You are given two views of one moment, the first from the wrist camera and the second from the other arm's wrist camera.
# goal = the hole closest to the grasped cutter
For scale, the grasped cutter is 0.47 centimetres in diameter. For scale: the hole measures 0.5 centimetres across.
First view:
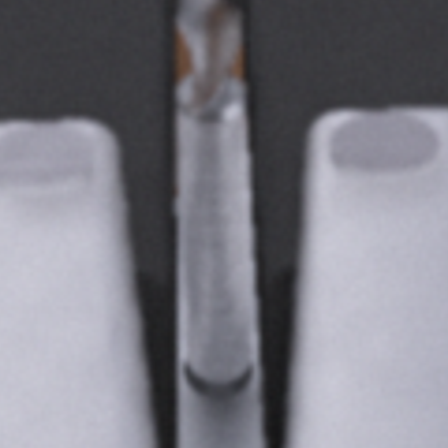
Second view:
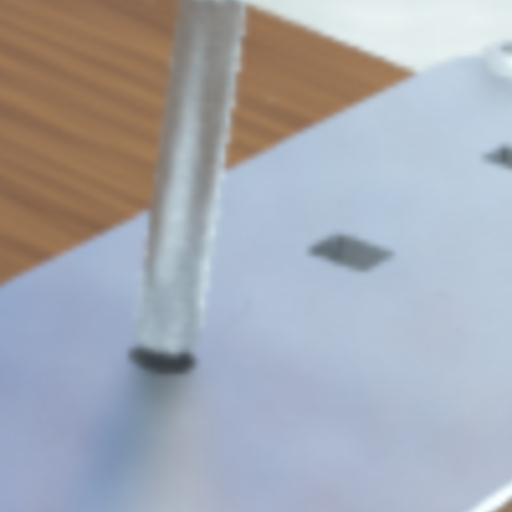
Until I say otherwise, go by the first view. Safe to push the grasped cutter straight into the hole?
Yes. It's lined up and straight, so guide it straight in.
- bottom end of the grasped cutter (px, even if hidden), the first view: (219, 358)
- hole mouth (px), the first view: (218, 368)
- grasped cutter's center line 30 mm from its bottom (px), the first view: (209, 65)
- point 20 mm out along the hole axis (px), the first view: (213, 181)
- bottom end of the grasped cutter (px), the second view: (165, 343)
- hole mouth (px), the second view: (162, 358)
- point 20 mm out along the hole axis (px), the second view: (198, 101)
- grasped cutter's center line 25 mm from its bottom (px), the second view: (210, 18)
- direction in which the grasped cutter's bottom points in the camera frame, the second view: [-0.12, 0.89, 0.44]
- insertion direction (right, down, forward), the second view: [-0.12, 0.89, 0.44]
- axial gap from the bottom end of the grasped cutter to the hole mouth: 1.2 mm
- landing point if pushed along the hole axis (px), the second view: (163, 358)
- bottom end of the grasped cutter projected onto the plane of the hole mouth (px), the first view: (220, 368)
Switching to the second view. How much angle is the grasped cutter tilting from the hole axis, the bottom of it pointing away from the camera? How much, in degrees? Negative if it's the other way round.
0
